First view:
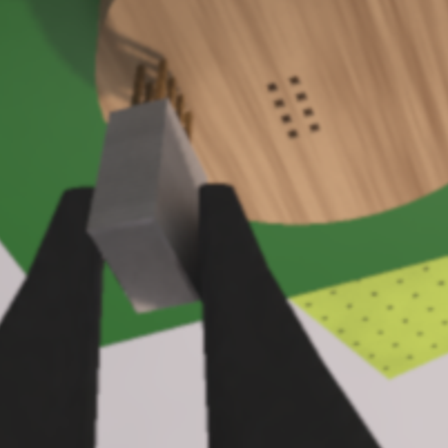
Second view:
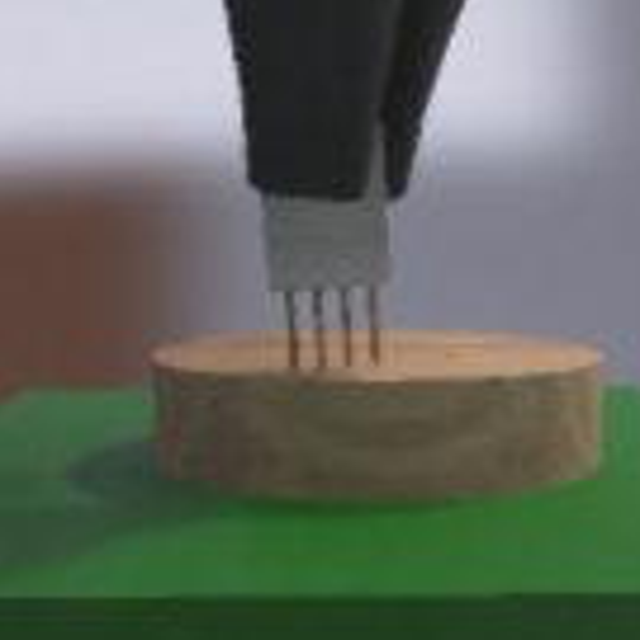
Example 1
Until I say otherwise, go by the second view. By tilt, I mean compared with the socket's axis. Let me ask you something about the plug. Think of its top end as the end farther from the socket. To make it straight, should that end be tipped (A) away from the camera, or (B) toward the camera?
A
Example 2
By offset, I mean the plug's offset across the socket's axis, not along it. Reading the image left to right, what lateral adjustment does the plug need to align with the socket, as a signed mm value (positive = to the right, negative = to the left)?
+8 mm
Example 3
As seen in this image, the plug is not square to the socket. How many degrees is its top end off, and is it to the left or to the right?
3.1 degrees, to the left
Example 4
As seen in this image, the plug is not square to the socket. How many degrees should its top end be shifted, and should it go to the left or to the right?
3.1 degrees, to the right
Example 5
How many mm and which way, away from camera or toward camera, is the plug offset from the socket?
12 mm toward the camera.
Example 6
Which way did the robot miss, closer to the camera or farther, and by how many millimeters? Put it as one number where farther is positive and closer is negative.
-12 mm
